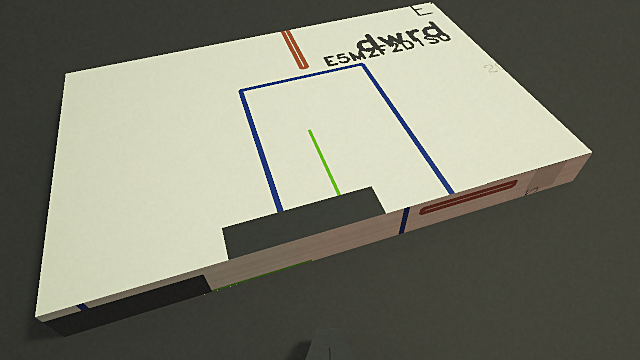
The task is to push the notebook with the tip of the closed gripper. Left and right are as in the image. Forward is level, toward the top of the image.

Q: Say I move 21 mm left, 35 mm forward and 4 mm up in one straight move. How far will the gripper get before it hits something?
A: About 22 mm

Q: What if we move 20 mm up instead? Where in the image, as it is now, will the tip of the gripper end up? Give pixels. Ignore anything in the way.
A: (328, 302)

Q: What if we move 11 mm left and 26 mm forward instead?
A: (287, 242)
